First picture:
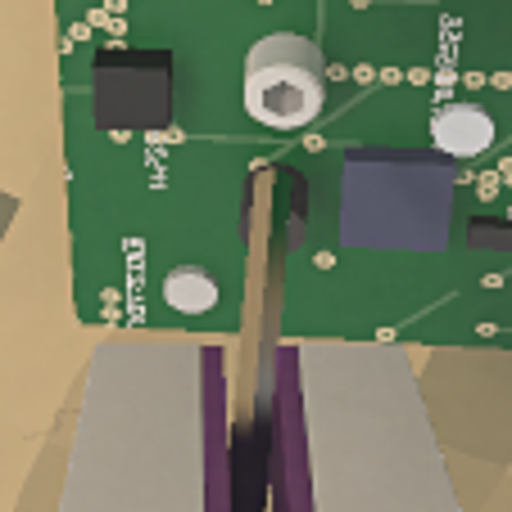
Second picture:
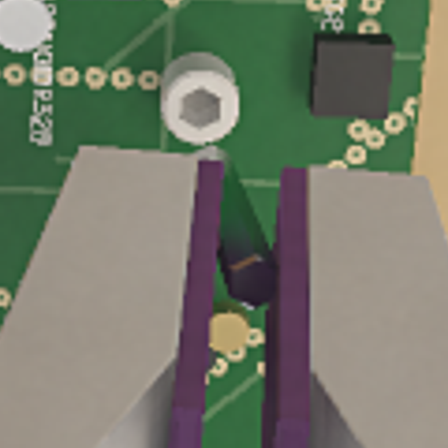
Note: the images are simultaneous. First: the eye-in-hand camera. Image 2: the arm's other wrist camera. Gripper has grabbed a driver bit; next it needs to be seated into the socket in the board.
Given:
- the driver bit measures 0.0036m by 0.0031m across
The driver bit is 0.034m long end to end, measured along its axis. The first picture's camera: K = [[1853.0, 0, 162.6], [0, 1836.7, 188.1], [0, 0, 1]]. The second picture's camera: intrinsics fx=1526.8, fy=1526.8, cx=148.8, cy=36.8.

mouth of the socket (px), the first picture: [283, 99]
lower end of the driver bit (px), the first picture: [273, 179]
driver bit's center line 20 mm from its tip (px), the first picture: [257, 375]
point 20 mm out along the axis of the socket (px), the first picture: [271, 247]
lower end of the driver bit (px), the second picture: [210, 164]
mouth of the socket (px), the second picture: [200, 108]
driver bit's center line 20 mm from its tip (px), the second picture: [233, 225]
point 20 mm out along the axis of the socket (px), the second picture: [213, 201]
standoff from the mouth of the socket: 11.7 mm
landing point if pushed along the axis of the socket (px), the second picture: [203, 112]
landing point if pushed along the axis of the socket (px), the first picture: [280, 96]
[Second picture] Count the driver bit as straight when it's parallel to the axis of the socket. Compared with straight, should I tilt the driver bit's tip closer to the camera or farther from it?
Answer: Closer to the camera.
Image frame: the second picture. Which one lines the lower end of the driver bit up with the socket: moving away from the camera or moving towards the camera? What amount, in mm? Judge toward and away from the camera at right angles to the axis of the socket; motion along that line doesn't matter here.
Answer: 0.4 mm towards
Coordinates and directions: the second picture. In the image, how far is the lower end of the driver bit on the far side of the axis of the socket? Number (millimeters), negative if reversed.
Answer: 0.4
